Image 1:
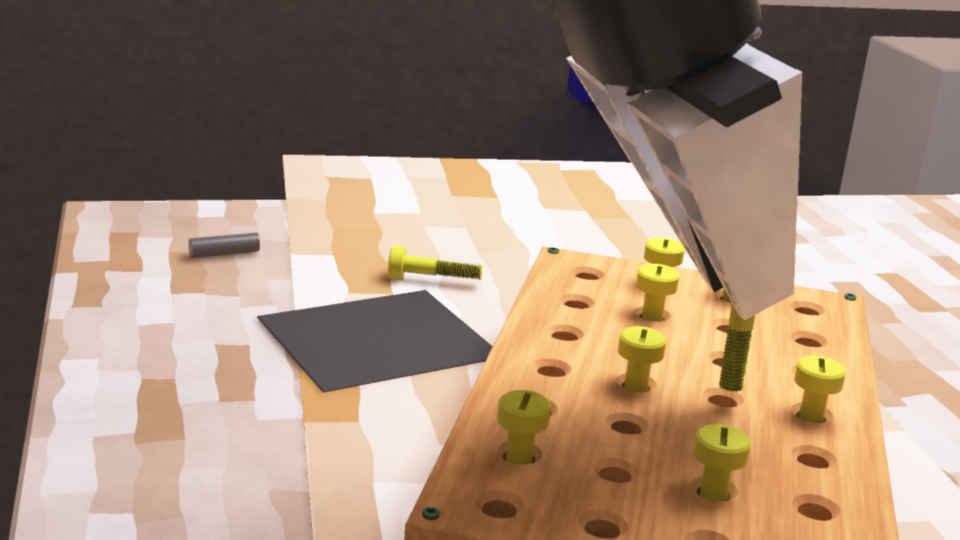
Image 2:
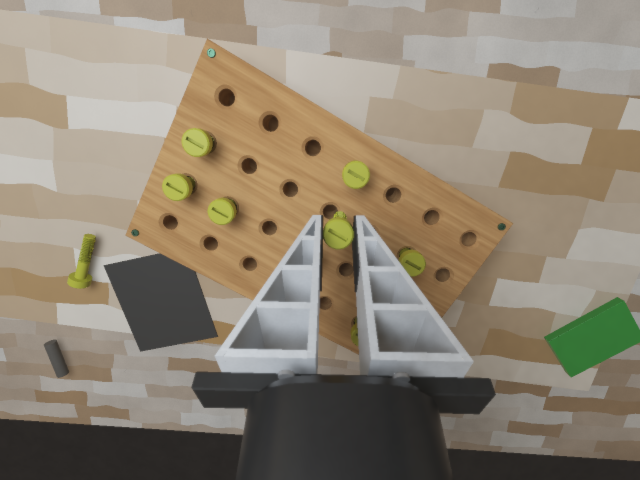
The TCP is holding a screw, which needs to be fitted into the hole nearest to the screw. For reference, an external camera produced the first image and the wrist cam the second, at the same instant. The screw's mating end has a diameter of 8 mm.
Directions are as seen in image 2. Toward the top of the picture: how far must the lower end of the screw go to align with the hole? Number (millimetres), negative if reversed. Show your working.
Tip at (340, 217), hole at (330, 212)
Gap along the axis ≈ 6.9 mm
Pushed straight in, it lands at (339, 215)
Its miss has a component of 2.4 px toward the bottom of the picture
Scale that way ≈ 1.58 px/mm
Offset = 2.4 / 1.58 = 1.5 mm
Final answer: +1.5
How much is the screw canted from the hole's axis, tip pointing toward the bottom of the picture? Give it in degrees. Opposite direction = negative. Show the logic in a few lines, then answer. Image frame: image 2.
Tip at (340, 217)
30 mm back along its center line: (338, 229)
If it were straight, that would be at (341, 230)
The difference has a component of 1.2 px toward the top of the picture
At about 1.87 px/mm, that's 1.2 / 1.87 = 0.6 mm
Its rear end leans asin(0.6 / 30) = 1° that way, so its tip points toward the bottom of the picture
Final answer: +1
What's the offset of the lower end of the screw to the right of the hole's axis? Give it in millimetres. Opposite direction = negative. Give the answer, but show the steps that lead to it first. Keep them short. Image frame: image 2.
Tip at (340, 217), hole at (330, 212)
Gap along the axis ≈ 6.9 mm
Pushed straight in, it lands at (339, 215)
Its miss has a component of 9.4 px to the right
Scale that way ≈ 1.62 px/mm
Offset = 9.4 / 1.62 = 5.8 mm
Final answer: +5.8
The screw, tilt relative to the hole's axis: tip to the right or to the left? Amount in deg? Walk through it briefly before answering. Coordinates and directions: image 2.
Tip at (340, 217)
30 mm back along its center line: (338, 229)
If it were straight, that would be at (341, 230)
The difference has a component of 3.3 px to the left
At about 1.93 px/mm, that's 3.3 / 1.93 = 1.7 mm
Its rear end leans asin(1.7 / 30) = 3° that way, so its tip points to the right
Final answer: 3 degrees right
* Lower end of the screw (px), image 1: (730, 387)
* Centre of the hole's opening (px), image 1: (723, 397)
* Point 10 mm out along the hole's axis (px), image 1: (728, 369)
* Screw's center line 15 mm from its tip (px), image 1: (737, 343)
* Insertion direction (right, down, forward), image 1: [-0.08, 0.92, 0.39]
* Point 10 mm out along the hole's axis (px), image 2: (330, 216)
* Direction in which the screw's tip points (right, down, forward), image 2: [0.08, -0.27, 0.96]
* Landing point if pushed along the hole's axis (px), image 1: (727, 406)
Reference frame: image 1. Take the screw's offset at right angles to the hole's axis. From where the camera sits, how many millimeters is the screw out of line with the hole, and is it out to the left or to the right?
1.7 mm, to the right
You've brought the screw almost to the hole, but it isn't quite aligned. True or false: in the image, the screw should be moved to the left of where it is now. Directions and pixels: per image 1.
True
